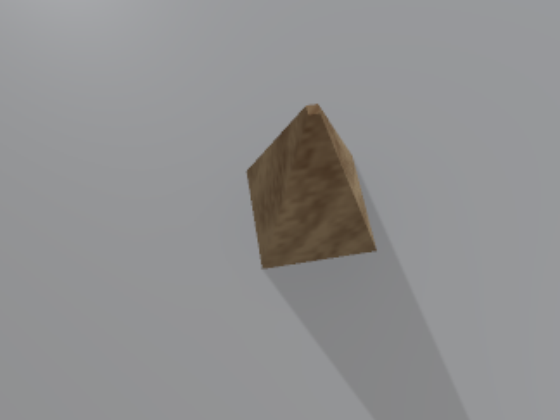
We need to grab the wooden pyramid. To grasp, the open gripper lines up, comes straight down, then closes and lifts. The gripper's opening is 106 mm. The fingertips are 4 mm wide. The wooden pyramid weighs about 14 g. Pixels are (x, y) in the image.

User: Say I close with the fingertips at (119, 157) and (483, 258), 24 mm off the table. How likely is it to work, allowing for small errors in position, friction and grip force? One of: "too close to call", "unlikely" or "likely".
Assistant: unlikely
